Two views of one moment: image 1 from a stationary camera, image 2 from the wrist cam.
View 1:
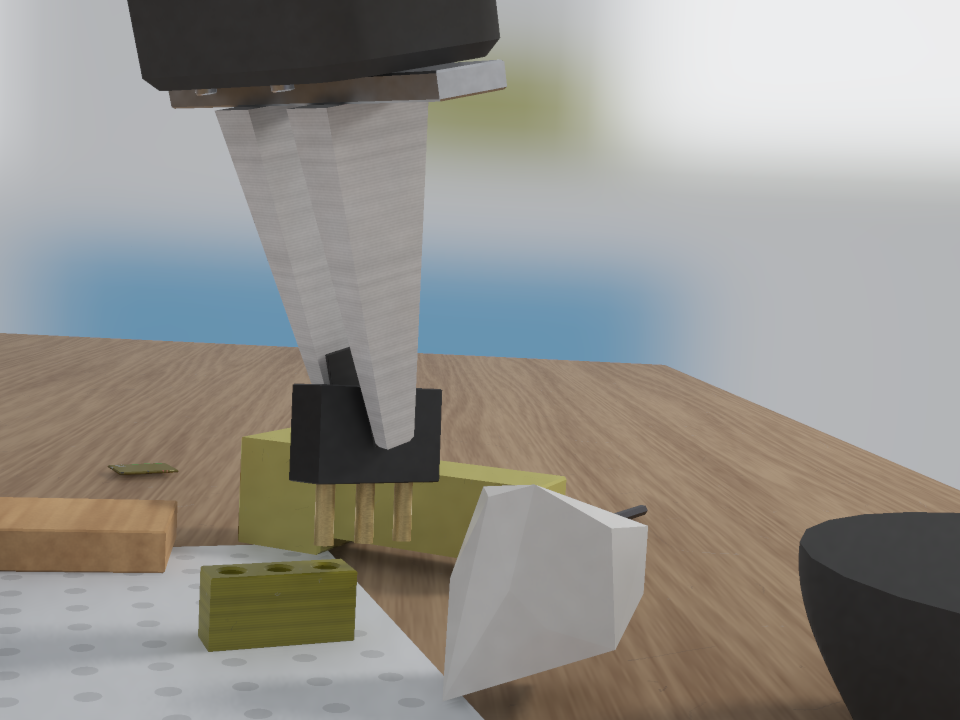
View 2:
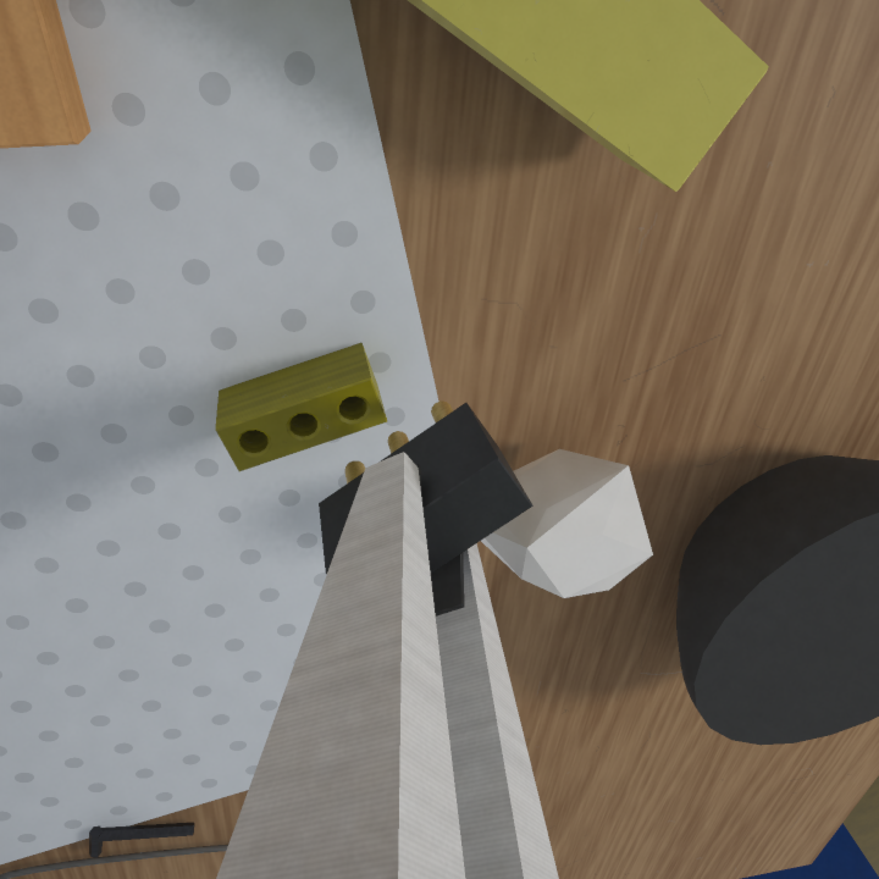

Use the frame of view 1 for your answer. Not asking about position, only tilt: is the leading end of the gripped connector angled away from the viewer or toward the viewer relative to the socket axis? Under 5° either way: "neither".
toward

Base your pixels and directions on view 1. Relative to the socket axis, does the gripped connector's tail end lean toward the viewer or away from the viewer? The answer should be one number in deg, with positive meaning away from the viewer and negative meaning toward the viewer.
7

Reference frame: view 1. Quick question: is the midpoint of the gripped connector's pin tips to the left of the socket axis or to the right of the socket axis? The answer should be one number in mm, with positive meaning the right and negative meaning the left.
20.7

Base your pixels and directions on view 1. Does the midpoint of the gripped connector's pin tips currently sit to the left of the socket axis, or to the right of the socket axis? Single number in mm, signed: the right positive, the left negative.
20.7

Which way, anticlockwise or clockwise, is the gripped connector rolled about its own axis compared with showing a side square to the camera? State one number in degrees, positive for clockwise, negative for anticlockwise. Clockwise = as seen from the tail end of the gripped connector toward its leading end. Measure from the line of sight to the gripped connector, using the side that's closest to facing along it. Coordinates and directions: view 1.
-36

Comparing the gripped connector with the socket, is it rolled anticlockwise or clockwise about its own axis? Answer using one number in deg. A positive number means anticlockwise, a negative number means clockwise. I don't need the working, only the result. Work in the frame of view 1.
17

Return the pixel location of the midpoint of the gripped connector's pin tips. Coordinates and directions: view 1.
[363, 542]

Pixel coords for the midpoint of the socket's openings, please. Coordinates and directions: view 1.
[279, 568]

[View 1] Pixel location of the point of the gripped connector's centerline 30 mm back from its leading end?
[367, 423]

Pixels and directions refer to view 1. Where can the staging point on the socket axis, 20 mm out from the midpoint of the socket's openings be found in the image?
[282, 489]

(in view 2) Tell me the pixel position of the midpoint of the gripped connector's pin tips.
[397, 440]

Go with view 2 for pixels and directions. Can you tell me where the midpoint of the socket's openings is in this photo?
[303, 426]

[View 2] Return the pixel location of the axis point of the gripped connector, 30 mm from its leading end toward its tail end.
[421, 511]

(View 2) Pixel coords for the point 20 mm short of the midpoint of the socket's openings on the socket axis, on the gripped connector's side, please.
[308, 479]

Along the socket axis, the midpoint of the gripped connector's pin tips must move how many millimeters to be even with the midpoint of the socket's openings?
7.2 mm

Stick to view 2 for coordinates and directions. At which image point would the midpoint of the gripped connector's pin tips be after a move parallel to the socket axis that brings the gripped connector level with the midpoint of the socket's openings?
[393, 423]

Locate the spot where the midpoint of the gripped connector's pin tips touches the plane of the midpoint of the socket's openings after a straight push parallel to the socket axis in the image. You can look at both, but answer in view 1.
[362, 570]
